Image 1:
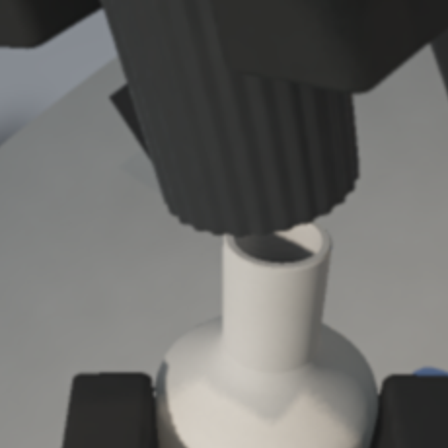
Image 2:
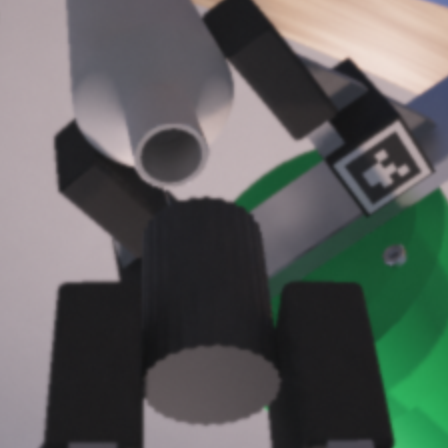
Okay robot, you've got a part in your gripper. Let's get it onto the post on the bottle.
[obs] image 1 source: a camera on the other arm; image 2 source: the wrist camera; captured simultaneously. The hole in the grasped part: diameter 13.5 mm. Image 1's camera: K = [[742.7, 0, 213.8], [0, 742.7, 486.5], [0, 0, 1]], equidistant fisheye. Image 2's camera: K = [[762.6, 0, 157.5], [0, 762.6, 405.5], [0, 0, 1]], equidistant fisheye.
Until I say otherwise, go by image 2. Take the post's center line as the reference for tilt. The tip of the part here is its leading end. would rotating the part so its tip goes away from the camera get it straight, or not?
yes
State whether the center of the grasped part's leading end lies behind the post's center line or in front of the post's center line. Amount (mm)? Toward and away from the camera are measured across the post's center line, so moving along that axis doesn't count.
8.4 mm behind
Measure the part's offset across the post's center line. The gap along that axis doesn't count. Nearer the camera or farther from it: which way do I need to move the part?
Nearer the camera.
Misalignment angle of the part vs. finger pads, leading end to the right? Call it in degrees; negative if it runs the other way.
0
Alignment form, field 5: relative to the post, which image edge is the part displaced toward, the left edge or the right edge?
Right edge
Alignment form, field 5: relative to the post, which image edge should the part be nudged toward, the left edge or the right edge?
Left edge
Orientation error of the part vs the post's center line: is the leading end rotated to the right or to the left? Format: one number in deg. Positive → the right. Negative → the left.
9
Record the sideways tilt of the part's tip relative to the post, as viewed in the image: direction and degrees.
Right, 9°
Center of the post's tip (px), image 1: (278, 237)
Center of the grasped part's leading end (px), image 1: (260, 175)
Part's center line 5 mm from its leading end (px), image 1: (250, 128)
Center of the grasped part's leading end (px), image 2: (202, 241)
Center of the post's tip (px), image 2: (171, 156)
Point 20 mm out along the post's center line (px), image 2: (192, 226)
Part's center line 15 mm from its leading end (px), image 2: (207, 320)
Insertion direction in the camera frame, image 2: [-0.12, -0.72, 0.68]
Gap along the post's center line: 12.0 mm
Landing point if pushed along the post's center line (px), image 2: (189, 198)
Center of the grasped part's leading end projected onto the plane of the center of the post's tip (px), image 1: (255, 282)
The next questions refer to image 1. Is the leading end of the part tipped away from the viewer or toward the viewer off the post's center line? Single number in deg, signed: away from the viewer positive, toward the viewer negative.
5
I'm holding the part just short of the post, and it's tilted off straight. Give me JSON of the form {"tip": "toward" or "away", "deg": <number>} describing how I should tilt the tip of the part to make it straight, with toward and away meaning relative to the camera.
{"tip": "toward", "deg": 5}
